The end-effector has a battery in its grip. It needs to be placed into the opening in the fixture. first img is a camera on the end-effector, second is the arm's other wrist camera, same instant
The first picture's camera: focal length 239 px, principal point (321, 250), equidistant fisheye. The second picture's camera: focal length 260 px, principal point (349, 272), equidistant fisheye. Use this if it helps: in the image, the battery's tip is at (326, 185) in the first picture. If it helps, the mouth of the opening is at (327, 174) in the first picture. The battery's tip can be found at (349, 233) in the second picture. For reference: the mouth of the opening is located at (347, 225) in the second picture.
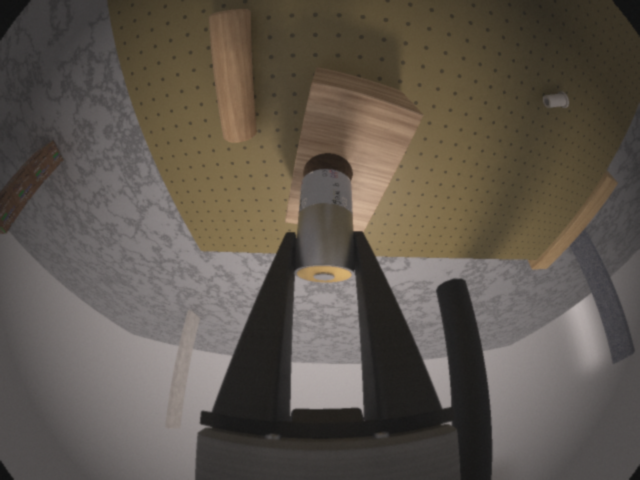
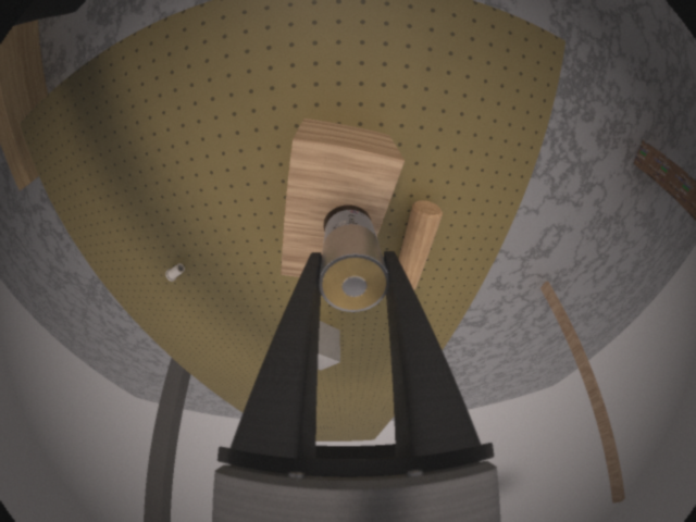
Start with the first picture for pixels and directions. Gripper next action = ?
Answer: Tilt the battery's back end 14° toward the viewer, pivoting on its tip. Move the battery 1.0 mm to the right and 1.6 mm toward the viewer. Then guide it straight in.
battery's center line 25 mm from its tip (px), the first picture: (325, 217)
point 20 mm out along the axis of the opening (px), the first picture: (327, 192)
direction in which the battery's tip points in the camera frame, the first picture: [0.03, -0.92, 0.39]
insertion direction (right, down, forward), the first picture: [0.03, -0.80, 0.60]
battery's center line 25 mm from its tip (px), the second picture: (351, 250)
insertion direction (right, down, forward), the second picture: [-0.04, -0.72, 0.69]
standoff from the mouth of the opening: 10.6 mm
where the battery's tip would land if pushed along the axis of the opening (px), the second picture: (349, 223)
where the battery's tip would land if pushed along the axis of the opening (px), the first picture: (326, 176)
